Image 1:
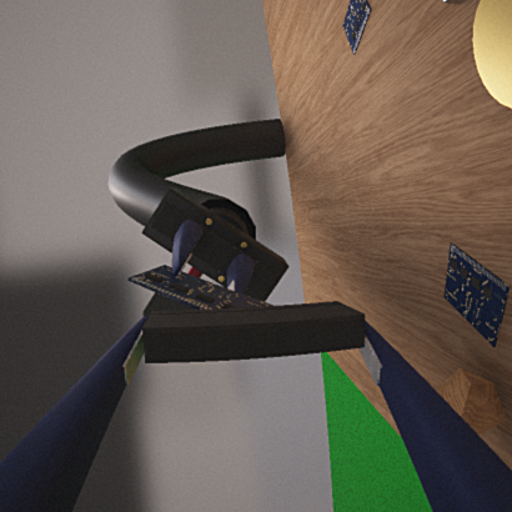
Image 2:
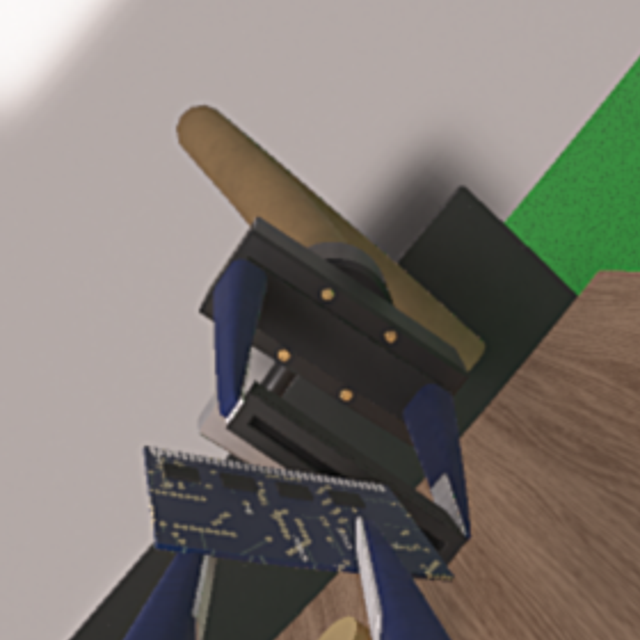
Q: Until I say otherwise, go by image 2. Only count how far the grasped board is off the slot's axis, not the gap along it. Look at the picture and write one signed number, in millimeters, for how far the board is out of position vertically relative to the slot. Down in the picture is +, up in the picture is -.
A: -9.6 mm

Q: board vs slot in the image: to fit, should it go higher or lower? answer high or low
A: low

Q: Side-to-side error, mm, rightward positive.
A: -22.2 mm

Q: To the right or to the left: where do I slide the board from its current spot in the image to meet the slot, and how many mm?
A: To the right, 22.2 mm

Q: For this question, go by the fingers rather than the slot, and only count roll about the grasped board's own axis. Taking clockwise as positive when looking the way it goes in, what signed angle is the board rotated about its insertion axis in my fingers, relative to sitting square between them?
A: 17°

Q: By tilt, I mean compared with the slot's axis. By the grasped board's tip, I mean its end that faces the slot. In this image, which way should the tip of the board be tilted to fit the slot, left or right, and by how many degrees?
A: Right, 13 degrees

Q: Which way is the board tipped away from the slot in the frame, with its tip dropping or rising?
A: rising

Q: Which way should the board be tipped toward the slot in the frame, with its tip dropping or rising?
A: dropping

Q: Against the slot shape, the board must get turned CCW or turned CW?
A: CW
